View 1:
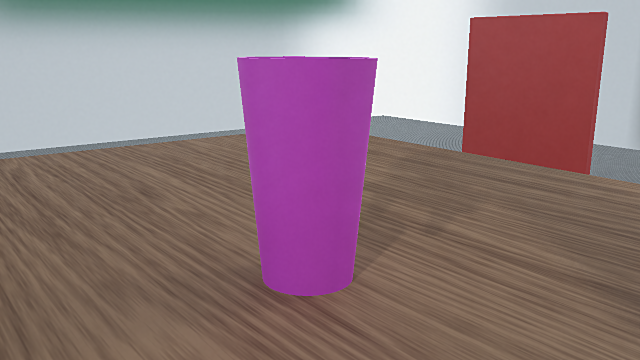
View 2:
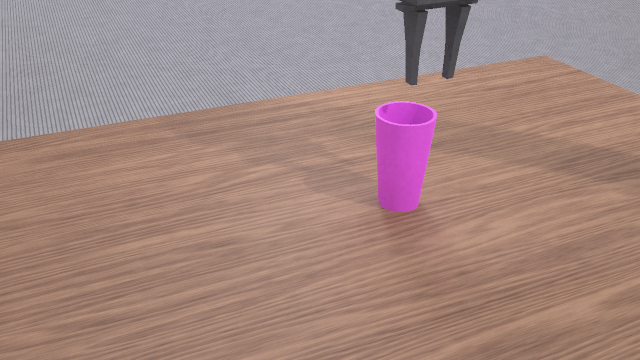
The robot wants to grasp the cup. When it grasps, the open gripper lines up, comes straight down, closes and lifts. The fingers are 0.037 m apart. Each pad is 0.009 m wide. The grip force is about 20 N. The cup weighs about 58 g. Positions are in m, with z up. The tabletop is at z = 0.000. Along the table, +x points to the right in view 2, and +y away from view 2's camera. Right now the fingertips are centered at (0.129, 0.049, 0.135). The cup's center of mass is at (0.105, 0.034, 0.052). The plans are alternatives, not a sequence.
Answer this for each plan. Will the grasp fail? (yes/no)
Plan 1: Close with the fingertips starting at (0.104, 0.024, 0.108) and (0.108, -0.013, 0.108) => yes
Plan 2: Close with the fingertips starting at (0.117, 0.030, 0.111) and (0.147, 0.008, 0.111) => yes
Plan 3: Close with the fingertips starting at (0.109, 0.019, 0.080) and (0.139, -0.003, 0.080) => no
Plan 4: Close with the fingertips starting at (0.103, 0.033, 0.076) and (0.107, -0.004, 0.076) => no
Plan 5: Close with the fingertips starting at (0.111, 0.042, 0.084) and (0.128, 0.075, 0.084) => no
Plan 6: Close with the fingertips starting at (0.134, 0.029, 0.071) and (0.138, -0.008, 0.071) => yes
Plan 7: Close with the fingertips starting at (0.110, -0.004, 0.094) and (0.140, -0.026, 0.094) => yes
